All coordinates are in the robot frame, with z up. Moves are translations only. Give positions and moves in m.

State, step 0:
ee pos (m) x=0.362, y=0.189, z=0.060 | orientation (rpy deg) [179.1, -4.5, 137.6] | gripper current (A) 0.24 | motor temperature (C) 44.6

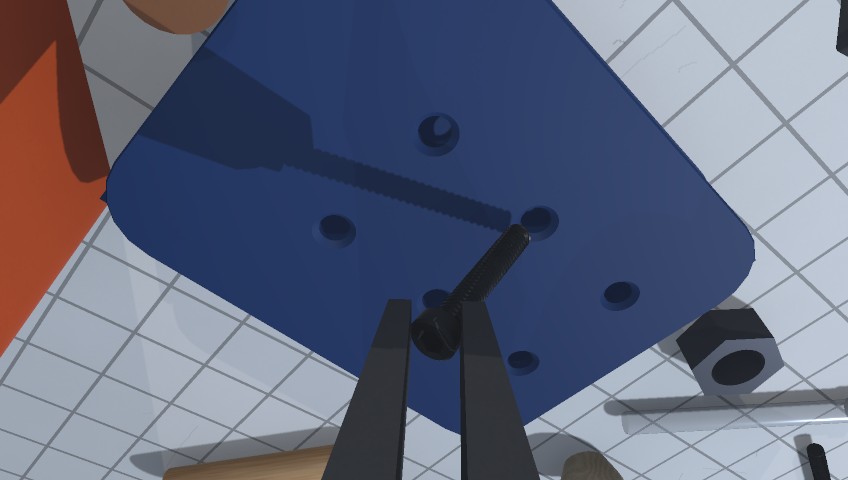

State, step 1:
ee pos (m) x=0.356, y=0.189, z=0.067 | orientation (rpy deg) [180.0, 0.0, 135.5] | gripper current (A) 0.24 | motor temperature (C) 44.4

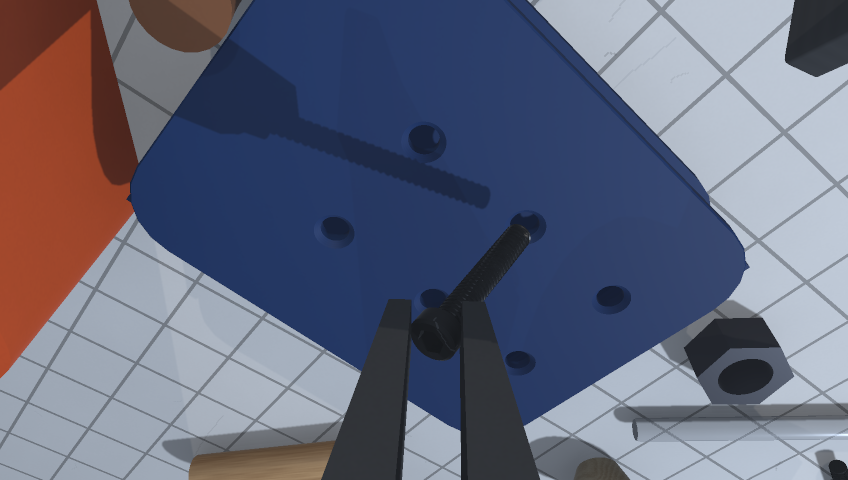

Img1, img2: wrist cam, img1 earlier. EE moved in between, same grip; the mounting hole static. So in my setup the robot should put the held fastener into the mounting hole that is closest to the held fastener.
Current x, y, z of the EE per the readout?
x=0.356, y=0.189, z=0.067

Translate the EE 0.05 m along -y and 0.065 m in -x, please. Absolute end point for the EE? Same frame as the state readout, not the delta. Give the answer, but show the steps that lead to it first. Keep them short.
Now at x=0.356, y=0.189, z=0.067
Move by x=-0.065, y=-0.050, z=0.000
x: 0.356 - 0.065 = 0.291
y: 0.189 - 0.050 = 0.139
z: 0.067 + 0.000 = 0.067
So: x=0.291, y=0.139, z=0.067
